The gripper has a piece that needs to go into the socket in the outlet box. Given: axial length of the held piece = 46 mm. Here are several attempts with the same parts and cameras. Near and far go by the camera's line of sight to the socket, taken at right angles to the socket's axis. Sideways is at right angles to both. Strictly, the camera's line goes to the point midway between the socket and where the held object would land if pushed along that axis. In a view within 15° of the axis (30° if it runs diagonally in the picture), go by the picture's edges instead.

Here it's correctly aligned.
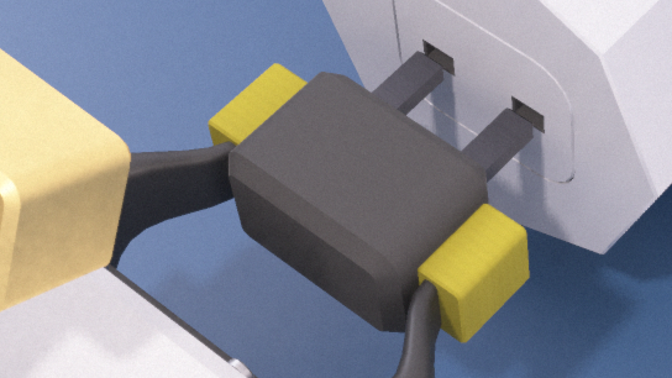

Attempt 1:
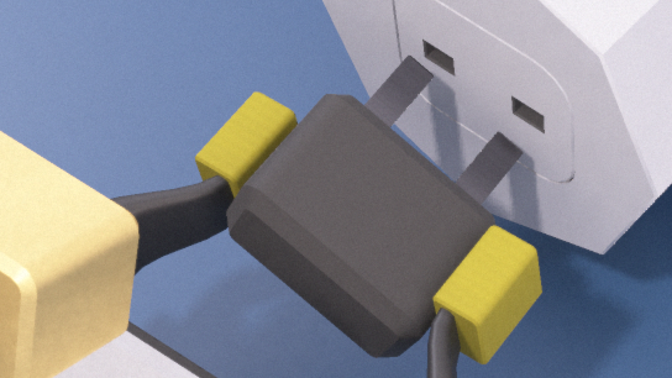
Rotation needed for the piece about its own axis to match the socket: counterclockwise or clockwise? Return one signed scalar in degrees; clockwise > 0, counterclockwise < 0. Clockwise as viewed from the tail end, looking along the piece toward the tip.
-27

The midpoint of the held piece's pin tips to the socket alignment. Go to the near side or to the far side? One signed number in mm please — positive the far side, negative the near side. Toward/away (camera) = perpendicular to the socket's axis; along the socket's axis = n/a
-3.8

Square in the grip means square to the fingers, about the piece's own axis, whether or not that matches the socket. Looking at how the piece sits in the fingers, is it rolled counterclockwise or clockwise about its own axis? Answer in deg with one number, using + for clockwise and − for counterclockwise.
27
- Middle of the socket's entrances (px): (482, 85)
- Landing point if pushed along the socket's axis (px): (477, 93)

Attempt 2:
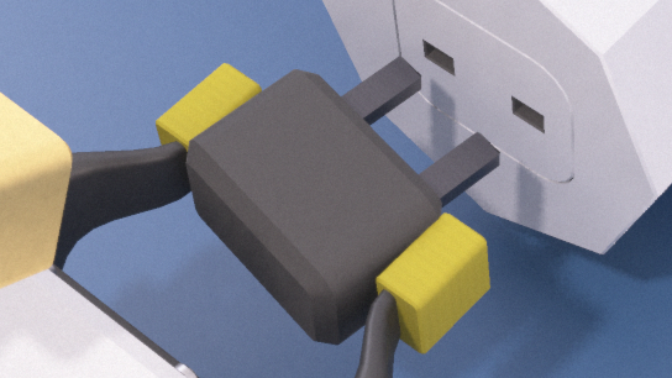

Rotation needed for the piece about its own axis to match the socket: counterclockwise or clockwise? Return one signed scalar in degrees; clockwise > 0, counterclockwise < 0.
-6

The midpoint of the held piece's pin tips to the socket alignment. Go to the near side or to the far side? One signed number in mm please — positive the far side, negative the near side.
1.9

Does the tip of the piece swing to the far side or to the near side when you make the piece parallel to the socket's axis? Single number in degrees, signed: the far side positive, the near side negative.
5

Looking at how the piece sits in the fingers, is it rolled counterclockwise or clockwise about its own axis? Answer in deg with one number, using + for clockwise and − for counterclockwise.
6
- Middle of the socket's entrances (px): (482, 85)
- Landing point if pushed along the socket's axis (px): (482, 78)

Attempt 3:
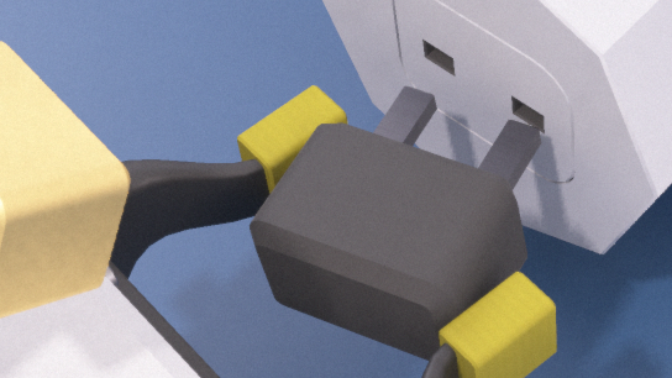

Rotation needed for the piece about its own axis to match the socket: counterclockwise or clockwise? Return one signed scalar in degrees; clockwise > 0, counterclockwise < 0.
5

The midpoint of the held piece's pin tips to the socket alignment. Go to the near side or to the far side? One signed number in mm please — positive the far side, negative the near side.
1.5

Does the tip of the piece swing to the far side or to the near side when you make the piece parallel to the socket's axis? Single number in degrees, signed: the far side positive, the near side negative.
-6

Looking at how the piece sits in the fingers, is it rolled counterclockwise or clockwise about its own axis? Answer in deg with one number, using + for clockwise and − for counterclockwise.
-4
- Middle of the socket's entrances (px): (482, 85)
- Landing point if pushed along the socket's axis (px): (494, 92)

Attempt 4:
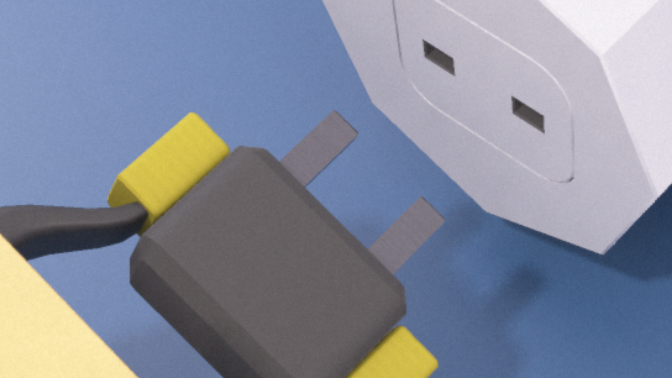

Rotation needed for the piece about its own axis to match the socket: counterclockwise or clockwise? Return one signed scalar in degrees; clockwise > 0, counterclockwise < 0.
-27

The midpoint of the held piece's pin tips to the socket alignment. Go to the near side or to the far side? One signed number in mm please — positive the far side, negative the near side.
1.8

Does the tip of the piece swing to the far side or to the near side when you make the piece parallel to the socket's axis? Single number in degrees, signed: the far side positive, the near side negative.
2

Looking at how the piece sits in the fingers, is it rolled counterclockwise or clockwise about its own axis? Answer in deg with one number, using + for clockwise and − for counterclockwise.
0
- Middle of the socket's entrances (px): (482, 85)
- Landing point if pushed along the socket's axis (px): (482, 78)
